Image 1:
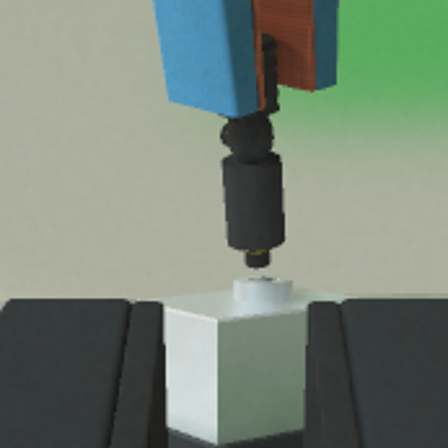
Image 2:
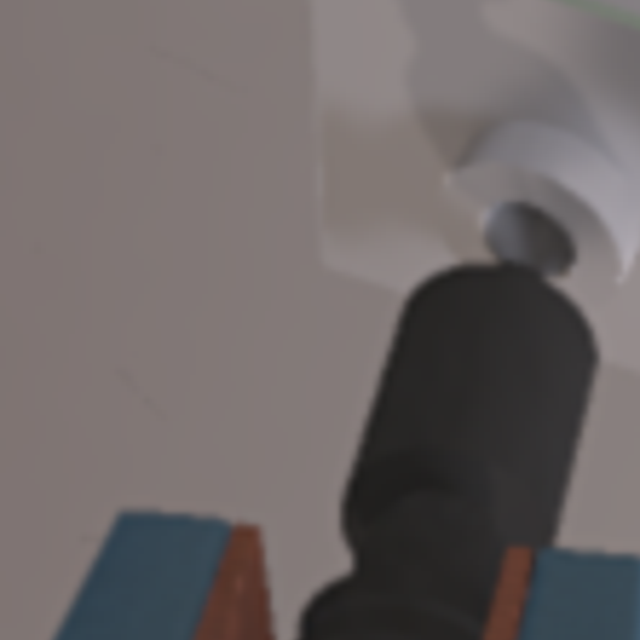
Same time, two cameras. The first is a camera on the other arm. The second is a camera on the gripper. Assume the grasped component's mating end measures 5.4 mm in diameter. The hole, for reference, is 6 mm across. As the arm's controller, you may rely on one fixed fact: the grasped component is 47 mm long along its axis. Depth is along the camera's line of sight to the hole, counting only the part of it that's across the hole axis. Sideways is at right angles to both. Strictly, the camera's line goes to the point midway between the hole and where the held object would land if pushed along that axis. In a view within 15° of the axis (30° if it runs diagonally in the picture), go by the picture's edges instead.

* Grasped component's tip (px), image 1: (257, 263)
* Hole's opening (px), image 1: (263, 279)
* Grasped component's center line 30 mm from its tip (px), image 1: (249, 126)
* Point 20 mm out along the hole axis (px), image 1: (263, 184)
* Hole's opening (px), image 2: (528, 241)
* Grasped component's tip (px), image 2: (512, 295)
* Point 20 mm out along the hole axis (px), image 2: (401, 469)
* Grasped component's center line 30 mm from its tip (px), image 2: (424, 614)
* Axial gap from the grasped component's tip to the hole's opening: 3.2 mm
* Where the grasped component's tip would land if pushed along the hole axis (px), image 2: (531, 260)
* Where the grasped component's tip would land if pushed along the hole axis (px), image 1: (257, 278)

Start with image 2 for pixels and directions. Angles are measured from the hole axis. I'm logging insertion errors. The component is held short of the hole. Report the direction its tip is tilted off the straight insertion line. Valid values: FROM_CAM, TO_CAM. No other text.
FROM_CAM

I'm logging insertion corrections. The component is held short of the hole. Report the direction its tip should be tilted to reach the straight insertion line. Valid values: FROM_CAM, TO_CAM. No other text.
TO_CAM

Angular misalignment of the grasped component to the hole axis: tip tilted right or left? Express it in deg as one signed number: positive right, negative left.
-8.0

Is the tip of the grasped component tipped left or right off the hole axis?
Left

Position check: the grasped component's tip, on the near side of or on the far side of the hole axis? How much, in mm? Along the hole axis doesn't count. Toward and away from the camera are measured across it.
Far side, 1.4 mm

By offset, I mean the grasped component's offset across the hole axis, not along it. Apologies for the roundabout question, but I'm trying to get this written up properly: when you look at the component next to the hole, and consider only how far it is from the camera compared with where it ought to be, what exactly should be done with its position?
Move it closer to the camera

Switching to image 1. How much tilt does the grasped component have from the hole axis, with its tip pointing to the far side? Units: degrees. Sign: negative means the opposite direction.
15.6

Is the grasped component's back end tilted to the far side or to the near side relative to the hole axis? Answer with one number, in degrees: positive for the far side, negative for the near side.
-15.6
